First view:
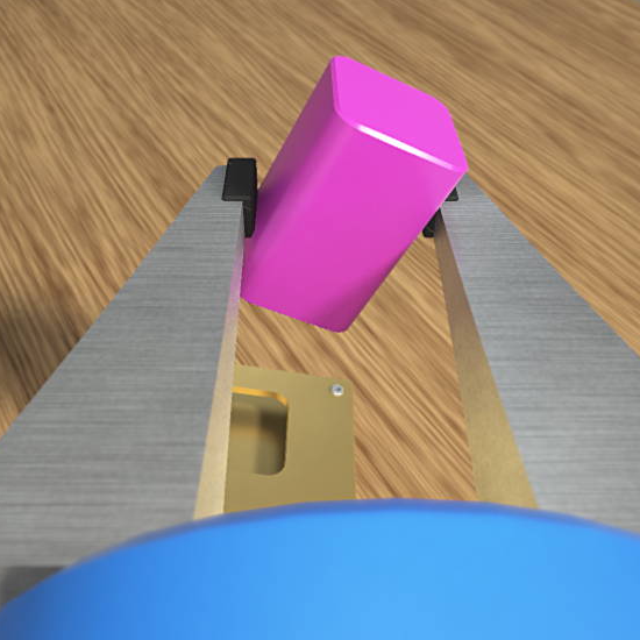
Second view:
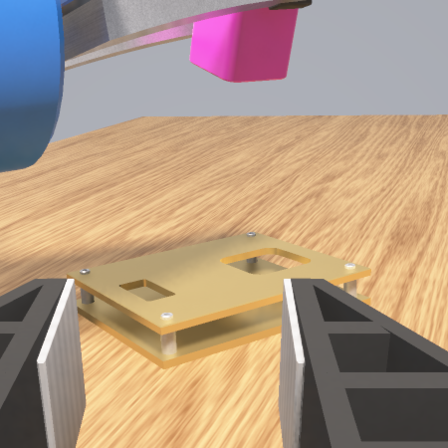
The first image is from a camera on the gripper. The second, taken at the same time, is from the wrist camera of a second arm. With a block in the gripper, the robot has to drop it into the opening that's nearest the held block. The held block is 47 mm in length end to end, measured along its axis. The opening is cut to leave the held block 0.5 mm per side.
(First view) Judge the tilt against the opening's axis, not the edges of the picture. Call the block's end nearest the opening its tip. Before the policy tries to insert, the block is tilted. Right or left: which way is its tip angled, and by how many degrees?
Left, 16 degrees
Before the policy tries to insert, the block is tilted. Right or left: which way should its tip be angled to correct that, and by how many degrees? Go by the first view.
Right, 16 degrees
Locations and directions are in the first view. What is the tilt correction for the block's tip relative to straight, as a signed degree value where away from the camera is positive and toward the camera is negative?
+3°
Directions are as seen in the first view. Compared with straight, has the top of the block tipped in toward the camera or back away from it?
It has tipped 3 degrees back away from the camera.
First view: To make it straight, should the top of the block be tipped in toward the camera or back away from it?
It should be tipped 3 degrees in toward the camera.
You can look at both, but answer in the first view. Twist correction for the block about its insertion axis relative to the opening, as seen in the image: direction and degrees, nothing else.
clockwise 2°
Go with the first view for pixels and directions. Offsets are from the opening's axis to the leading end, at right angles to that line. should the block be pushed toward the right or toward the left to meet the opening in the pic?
toward the left
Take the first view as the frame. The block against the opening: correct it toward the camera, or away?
away
